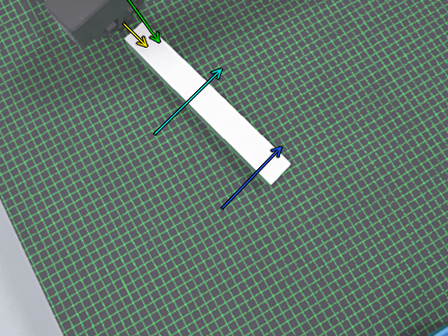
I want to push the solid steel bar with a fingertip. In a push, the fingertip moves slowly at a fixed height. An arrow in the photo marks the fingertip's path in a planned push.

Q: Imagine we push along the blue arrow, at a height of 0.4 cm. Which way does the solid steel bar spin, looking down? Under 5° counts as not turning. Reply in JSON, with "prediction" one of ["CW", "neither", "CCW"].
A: {"prediction": "CCW"}
